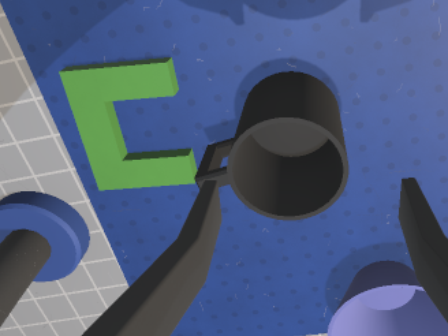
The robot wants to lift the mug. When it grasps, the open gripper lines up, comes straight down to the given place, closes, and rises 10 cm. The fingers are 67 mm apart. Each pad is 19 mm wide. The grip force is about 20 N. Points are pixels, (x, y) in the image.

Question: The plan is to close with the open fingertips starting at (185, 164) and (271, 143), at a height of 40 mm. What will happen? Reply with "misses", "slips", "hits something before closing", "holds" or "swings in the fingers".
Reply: holds
